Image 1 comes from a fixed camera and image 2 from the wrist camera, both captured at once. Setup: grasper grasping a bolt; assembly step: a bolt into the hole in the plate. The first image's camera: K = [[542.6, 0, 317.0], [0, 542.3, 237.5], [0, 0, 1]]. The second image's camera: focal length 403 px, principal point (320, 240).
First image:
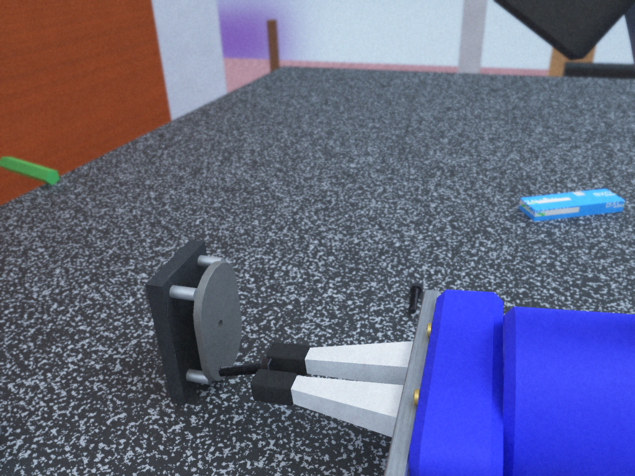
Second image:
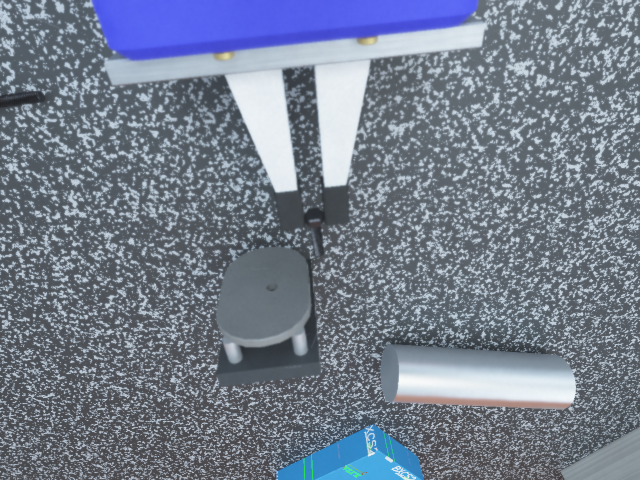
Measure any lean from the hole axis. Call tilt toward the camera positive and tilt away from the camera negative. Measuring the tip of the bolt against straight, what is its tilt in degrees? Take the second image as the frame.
-16.4°

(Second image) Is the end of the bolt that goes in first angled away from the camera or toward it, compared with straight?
away

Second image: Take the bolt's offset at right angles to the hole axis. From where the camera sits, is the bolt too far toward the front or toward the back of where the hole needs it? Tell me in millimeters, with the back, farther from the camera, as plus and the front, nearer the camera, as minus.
+4.6 mm

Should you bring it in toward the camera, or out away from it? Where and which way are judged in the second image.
In toward the camera

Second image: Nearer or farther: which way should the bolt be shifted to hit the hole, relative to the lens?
Nearer

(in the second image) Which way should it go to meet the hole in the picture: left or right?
Left

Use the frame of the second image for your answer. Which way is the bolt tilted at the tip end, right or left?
Right
